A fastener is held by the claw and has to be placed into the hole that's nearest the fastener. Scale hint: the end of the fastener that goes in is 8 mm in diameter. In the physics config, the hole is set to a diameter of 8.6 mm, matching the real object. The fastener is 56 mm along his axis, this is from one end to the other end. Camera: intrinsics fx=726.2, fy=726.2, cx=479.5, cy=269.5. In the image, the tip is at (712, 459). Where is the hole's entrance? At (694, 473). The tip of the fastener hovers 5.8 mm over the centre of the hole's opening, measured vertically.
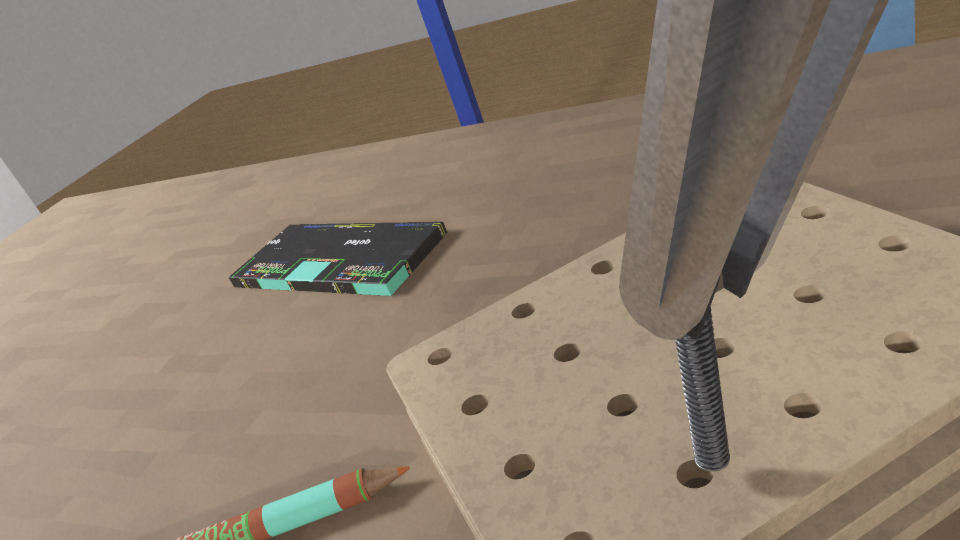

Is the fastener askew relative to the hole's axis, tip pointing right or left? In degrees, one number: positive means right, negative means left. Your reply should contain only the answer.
-3
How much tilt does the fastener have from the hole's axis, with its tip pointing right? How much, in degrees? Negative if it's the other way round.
-3
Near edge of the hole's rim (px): (697, 488)
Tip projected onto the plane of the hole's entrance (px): (716, 476)
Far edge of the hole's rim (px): (691, 459)
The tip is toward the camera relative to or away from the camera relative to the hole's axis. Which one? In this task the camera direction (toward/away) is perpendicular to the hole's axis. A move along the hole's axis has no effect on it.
Toward
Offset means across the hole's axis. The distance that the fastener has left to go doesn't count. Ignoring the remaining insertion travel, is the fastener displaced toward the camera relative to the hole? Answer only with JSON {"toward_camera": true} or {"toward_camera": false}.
{"toward_camera": true}
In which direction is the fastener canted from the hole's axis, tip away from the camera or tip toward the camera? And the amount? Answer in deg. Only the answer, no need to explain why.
2° toward
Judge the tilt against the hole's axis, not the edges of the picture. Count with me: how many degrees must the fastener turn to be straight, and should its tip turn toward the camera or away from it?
2 degrees, away from the camera.
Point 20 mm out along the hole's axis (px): (680, 413)
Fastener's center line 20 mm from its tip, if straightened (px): (698, 396)
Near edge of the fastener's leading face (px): (715, 472)
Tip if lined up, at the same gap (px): (690, 456)
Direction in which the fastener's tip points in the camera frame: [0.26, 0.84, 0.48]
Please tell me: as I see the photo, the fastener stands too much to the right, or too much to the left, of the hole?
Too much to the right
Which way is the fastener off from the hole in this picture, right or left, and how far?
Right, 4.6 mm
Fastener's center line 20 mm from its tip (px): (702, 393)
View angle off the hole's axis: 41°
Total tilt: 4°
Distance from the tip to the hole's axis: 4.9 mm
